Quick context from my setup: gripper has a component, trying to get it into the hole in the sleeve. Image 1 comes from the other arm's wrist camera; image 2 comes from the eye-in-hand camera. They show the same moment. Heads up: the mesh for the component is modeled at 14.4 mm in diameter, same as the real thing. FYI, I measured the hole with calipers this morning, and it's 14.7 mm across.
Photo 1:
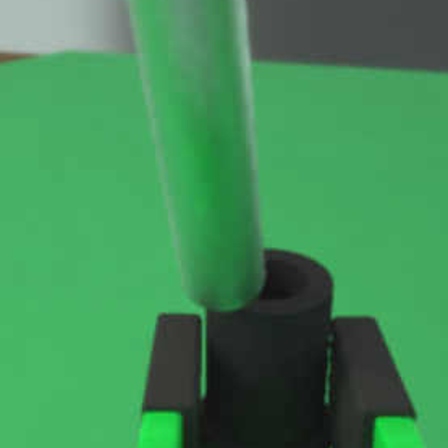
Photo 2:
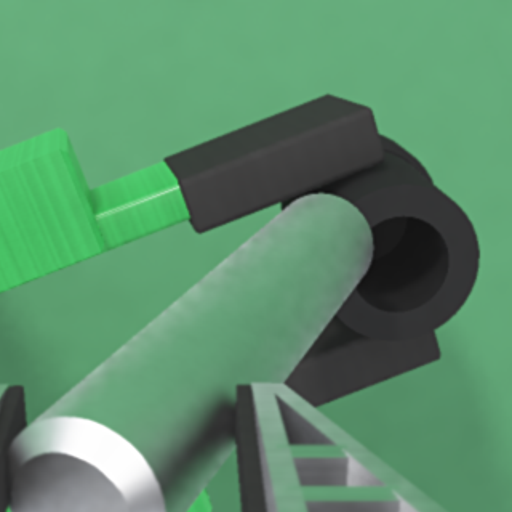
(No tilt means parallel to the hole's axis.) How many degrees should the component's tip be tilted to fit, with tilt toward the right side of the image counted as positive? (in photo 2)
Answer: -23°

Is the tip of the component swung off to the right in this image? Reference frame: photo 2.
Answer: Yes.

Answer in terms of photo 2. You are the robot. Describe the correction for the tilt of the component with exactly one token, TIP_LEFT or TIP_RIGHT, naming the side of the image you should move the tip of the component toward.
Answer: TIP_LEFT

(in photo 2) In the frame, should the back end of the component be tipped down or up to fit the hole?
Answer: up

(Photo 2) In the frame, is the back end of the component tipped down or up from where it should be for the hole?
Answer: down

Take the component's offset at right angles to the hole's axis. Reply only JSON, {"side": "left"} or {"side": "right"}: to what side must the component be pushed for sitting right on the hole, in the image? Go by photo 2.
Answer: {"side": "right"}

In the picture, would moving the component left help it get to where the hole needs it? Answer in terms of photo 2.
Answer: No

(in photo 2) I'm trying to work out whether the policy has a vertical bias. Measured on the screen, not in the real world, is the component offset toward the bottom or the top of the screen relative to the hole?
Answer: Top

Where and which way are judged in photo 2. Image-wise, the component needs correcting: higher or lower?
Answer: Lower
